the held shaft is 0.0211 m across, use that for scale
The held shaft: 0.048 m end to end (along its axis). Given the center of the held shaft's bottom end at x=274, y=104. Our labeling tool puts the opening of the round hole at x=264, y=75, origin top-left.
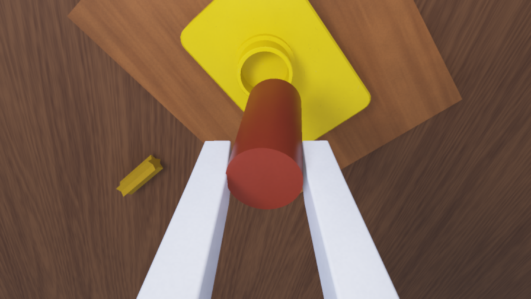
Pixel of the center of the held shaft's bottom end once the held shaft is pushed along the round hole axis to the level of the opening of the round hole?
x=273, y=80
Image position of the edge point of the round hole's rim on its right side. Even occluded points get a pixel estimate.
x=289, y=74
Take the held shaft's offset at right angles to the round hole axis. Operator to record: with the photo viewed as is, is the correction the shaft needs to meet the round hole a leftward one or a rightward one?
Leftward
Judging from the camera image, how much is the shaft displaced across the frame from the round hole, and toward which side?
4 mm toward the right
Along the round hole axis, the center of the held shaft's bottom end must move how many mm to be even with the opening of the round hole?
25 mm
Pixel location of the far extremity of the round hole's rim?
x=265, y=98
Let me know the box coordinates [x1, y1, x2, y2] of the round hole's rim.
[240, 51, 289, 98]
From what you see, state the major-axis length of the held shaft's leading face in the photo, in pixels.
53
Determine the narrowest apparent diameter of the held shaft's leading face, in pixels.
48
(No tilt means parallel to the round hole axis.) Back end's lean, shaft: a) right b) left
b
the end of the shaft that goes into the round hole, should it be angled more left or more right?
left
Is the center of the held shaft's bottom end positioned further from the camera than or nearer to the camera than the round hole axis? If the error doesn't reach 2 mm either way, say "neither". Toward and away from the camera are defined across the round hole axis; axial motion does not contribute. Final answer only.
Further
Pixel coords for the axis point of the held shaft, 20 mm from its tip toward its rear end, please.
x=271, y=129
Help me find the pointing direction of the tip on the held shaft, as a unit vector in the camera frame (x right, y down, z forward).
[0.08, -0.55, 0.83]
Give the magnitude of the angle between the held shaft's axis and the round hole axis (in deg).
5
